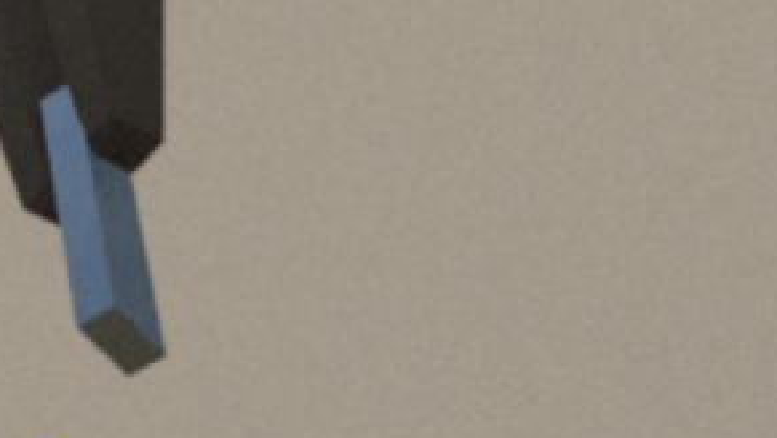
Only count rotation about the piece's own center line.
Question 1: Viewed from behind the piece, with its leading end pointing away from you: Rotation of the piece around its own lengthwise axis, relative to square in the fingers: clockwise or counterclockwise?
Counterclockwise

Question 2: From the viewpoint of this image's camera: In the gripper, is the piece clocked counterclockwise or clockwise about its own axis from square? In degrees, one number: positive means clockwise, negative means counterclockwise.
18

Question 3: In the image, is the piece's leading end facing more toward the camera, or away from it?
Toward
